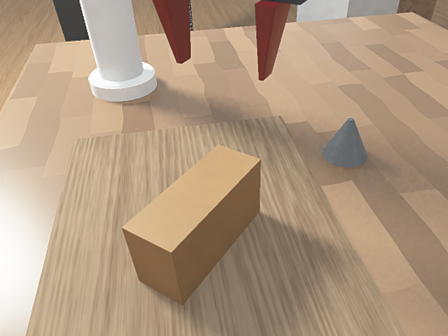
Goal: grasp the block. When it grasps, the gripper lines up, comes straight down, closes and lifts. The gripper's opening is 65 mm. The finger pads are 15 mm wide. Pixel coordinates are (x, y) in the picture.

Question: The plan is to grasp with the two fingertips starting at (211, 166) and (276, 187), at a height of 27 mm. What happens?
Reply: It's held firmly, and lifts cleanly.
